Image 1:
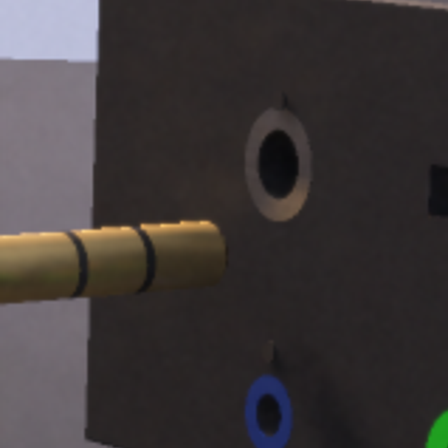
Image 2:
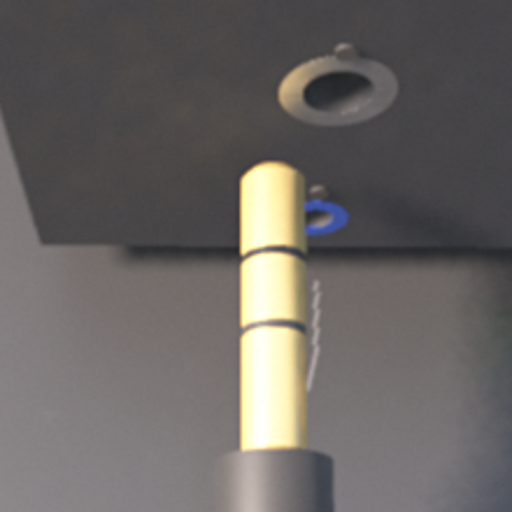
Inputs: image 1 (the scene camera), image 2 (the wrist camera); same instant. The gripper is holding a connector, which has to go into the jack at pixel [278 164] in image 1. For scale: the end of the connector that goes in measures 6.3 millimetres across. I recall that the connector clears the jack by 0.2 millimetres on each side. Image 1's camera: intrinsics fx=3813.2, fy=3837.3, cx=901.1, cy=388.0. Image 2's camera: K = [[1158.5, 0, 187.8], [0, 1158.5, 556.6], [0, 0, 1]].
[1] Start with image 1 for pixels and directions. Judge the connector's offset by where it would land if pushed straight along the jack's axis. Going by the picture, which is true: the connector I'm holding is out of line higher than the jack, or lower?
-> lower
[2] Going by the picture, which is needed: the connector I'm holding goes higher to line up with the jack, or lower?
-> higher
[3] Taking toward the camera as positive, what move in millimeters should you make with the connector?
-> 6.6 mm
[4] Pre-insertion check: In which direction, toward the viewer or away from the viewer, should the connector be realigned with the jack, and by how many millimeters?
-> Toward the viewer, 6.6 mm
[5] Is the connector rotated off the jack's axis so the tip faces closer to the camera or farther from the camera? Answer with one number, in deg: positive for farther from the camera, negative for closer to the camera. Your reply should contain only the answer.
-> -0.1
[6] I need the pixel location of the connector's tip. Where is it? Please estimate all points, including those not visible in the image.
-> (215, 253)
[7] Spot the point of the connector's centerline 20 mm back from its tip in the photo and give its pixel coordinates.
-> (38, 267)
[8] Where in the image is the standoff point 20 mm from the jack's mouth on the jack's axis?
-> (102, 167)
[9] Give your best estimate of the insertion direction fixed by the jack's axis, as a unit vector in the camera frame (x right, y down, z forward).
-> [0.71, -0.05, 0.70]
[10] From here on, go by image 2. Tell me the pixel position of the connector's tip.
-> (273, 173)
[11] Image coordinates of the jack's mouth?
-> (338, 92)
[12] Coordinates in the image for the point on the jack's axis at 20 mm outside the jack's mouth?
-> (341, 291)
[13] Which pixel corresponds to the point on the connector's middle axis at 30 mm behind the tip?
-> (274, 462)
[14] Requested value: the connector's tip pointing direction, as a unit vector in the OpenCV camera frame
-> [0.01, -0.99, 0.16]
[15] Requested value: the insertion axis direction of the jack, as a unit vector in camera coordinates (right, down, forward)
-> [0.01, -0.98, 0.20]
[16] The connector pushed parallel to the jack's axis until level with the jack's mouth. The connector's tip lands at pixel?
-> (273, 145)
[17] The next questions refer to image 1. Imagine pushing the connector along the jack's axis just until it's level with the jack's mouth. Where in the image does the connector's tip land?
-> (241, 252)
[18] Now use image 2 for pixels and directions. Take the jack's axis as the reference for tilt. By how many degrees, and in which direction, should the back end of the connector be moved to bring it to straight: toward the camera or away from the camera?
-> 2.1°, toward the camera
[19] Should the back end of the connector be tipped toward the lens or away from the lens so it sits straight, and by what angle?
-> Toward the lens, 2.1°
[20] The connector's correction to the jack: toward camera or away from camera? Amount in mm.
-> Toward camera, 8.7 mm.
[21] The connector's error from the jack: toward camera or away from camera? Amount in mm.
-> Away from camera, 8.7 mm.
